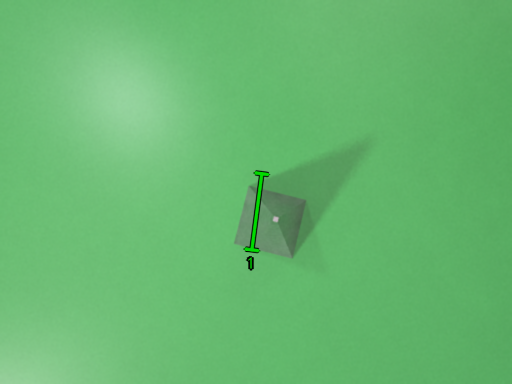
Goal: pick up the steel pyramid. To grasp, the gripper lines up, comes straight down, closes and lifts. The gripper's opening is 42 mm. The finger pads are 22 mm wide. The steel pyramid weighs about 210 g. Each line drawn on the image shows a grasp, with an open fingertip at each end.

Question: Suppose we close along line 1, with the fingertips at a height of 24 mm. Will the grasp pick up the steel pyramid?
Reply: Yes
